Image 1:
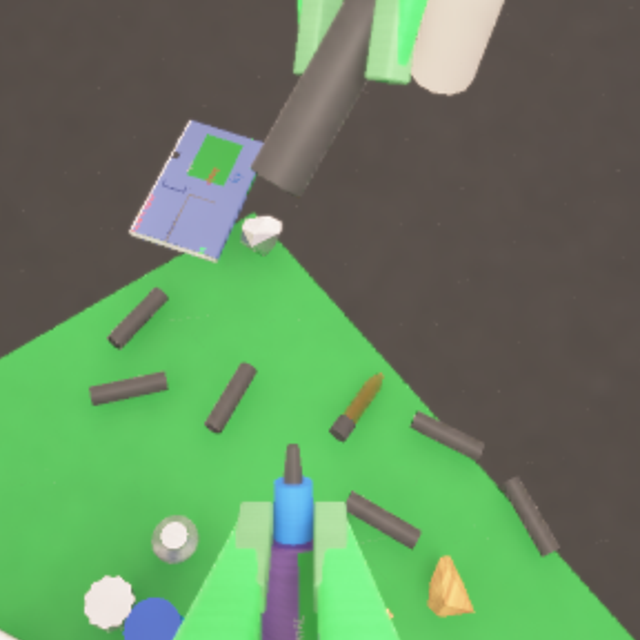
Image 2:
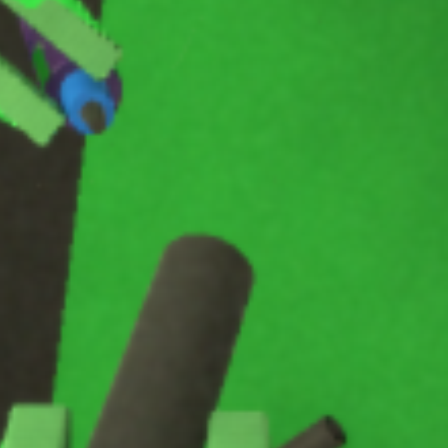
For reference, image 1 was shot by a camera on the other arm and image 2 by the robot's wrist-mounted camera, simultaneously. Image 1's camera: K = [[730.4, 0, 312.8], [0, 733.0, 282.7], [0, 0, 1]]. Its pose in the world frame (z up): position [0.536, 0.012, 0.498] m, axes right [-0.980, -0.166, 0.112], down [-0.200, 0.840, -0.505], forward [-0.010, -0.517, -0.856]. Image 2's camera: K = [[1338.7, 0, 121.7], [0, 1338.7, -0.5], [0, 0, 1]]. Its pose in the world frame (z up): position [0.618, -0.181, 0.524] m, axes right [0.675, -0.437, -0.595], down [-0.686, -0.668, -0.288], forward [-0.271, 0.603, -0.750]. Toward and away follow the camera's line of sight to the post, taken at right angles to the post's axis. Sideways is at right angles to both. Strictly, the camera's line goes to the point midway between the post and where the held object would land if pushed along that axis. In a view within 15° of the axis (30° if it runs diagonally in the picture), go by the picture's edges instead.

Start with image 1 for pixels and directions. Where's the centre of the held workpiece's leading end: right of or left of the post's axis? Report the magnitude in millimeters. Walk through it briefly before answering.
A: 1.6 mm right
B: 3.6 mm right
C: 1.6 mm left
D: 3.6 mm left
Leading end at (274, 182), post at (292, 445)
Gap along the axis ≈ 61.2 mm
Pushed straight on, it lands at (277, 437)
Its miss has a component of 15.0 px left
Scale that way ≈ 4.2 px/mm
Offset = 15.0 / 4.2 = 3.6 mm
Answer: D

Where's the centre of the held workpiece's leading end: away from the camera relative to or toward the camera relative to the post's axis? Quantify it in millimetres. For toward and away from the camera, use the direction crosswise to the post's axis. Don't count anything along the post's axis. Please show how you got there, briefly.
Image 1: leading end at (274, 182), post at (292, 445)
Image 2: leading end at (207, 269), post at (98, 126)
Let g be the gap along the axis, d the offset away from image 1's camera, and s the offset to the right in image 1
s ≈ -3.6 mm
In image 1 it looks 60.5 mm out along the axis: 0.96 g + 0.29 d = 60.5
In image 2 it looks 24.9 mm out along the axis: 0.34 g + 0.82 d + 0.46 s = 24.9
Solving: g = 60.9 mm, d = 7.2 mm
Answer: Away, 7.2 mm

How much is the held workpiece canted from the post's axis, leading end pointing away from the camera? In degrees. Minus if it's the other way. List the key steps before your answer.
If it were straight, the held workpiece would be seen about 94° from end-on
It's seen about 86° from end-on
Its rear end leans 94 - 86 = 8° toward the camera, so its leading end points away from the camera
Answer: +8

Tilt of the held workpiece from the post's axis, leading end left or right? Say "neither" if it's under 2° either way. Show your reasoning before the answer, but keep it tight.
Leading end at (274, 182)
30 mm back along its center line: (340, 69)
If it were straight, that would be at (273, 52)
The difference has a component of 66.0 px right
At about 4.32 px/mm, that's 66.0 / 4.32 = 15.3 mm
Its rear end leans asin(15.3 / 30) = 31° that way, so its leading end points left
Answer: Left
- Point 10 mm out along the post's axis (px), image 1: (292, 403)
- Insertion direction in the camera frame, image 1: [0.01, 1.00, 0.07]
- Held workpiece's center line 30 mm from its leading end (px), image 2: (152, 431)
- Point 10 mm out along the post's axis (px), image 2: (105, 144)
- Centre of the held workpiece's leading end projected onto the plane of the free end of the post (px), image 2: (137, 132)

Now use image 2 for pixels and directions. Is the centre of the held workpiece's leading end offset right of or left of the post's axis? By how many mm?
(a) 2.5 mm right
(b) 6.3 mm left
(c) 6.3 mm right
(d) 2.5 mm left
c

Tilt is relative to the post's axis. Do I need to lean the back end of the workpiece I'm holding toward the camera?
Yes.
